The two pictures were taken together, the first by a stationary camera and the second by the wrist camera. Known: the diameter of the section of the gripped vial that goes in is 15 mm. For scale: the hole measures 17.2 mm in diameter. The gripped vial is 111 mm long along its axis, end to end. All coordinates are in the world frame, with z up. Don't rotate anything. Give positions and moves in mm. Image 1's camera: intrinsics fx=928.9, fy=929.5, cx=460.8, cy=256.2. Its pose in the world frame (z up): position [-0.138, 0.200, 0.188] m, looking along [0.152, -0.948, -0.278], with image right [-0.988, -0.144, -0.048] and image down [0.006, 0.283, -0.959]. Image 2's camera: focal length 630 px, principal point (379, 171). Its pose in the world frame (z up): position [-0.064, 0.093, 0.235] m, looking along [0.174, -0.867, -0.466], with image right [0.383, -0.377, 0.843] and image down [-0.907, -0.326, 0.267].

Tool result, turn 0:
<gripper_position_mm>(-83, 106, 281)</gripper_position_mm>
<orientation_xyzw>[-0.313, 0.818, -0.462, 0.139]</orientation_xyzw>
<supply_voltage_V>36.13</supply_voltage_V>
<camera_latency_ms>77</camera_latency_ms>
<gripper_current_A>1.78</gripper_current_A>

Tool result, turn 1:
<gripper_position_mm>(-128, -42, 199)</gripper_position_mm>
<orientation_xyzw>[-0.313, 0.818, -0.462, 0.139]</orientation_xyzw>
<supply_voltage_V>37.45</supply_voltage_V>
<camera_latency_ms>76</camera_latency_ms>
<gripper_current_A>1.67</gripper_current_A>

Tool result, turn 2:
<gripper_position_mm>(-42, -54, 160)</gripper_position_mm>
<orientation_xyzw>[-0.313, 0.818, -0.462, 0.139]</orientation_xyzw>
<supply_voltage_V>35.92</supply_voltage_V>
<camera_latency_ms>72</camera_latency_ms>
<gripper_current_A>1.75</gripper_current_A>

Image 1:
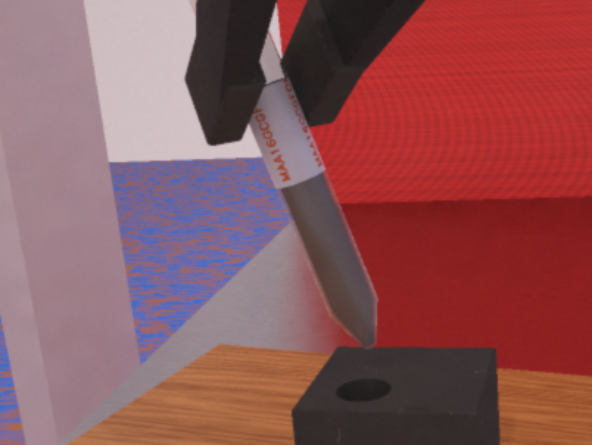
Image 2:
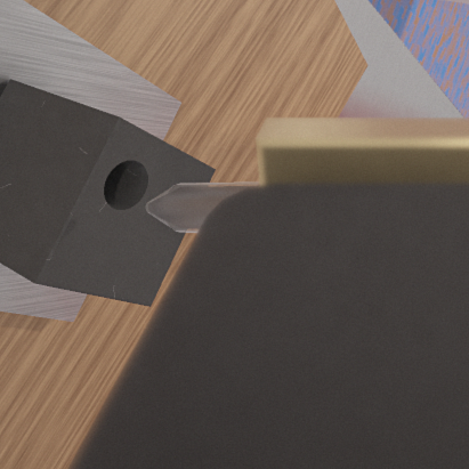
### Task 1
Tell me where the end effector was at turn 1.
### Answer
(-128, -42, 199)
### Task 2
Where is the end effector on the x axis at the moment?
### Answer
-42
